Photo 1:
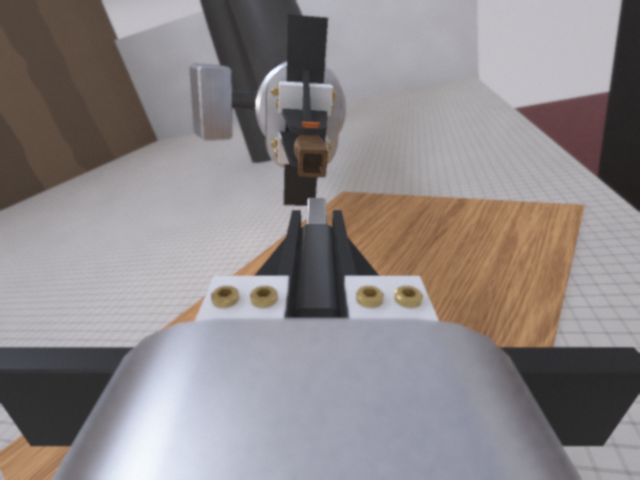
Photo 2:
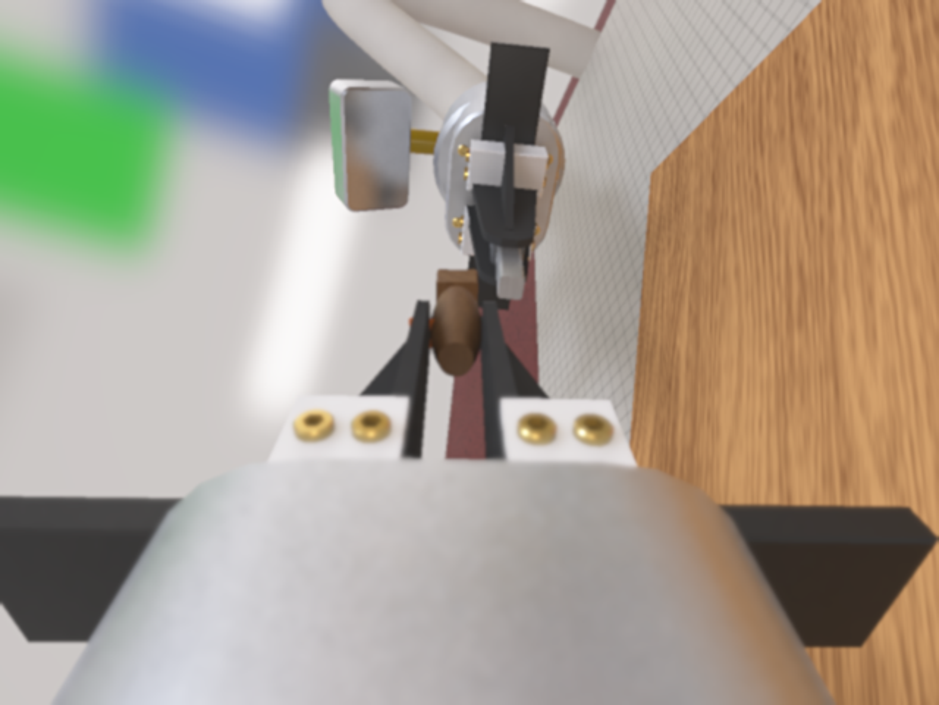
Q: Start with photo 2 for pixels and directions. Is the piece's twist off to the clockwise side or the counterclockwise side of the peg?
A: counterclockwise
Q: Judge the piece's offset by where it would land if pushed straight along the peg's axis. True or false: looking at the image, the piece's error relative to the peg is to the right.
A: False
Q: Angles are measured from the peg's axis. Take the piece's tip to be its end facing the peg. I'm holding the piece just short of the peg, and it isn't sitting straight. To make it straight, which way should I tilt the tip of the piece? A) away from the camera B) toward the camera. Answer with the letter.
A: B
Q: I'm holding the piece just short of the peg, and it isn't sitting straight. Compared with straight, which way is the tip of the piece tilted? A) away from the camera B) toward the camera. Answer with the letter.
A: A
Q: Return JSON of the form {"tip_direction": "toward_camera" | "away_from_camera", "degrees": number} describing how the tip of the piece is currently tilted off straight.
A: {"tip_direction": "away_from_camera", "degrees": 4}
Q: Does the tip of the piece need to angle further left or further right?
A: Further right
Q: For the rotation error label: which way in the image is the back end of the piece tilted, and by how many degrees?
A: Right, 2°
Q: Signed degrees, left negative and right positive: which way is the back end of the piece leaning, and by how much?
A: +2°
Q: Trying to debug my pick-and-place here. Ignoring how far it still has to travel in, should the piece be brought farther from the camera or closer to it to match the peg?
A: Farther
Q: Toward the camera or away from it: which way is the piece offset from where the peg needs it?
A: Toward
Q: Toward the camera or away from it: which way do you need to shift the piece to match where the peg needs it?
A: Away
